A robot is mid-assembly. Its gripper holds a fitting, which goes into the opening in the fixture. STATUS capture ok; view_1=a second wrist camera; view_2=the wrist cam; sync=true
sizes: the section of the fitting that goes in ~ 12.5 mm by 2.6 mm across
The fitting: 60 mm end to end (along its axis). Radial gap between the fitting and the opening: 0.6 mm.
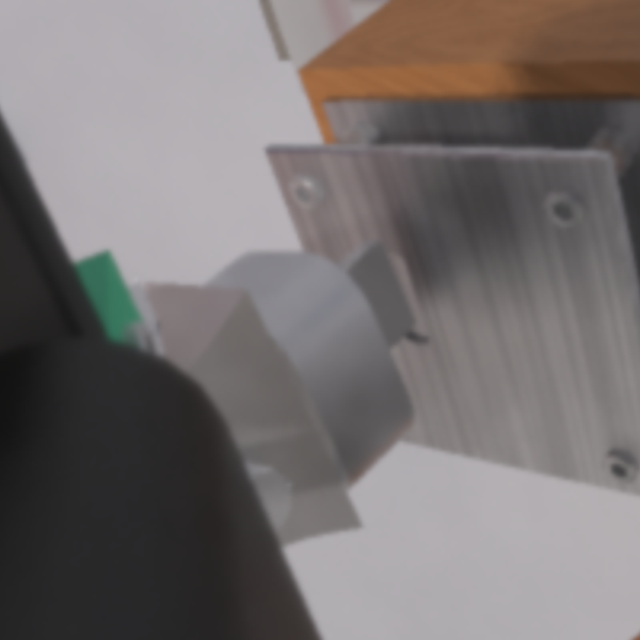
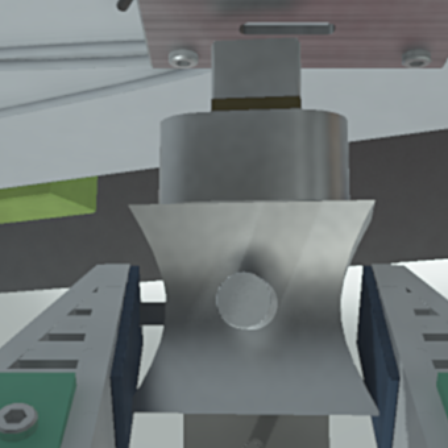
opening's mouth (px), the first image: [404, 299]
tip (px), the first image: [392, 282]
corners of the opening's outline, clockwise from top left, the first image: [376, 251], [401, 254], [431, 345], [406, 342]
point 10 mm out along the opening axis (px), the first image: [359, 347]
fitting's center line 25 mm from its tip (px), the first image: [250, 407]
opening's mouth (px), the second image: [287, 29]
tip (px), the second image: [255, 41]
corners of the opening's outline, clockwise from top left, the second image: [239, 23], [336, 23], [333, 34], [239, 34]
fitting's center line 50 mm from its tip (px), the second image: [257, 407]
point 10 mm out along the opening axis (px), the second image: [288, 94]
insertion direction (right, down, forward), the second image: [0.00, -0.96, 0.28]
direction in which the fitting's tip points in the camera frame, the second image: [0.00, -0.98, 0.19]
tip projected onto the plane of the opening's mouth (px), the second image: [255, 24]
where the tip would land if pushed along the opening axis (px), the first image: [404, 270]
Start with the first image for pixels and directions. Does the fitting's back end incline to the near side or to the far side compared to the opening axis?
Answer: far side
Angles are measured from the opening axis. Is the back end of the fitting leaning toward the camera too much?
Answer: No
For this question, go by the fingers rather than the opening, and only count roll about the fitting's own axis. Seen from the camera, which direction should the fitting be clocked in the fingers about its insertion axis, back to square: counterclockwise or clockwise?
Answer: clockwise
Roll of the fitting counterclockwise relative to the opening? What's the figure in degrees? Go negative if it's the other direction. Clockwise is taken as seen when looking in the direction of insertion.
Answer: +7
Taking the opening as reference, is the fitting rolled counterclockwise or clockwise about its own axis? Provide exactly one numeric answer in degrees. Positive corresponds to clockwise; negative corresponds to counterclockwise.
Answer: -7
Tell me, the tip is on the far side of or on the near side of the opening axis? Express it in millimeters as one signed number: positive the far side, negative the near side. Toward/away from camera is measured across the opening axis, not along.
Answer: -4.1
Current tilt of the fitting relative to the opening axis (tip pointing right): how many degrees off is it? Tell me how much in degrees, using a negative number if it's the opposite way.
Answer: +4
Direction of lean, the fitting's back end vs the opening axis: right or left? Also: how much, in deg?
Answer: left, 4°
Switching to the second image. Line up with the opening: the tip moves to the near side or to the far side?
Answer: far side
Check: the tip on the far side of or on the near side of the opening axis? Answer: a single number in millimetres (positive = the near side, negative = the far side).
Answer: +1.8
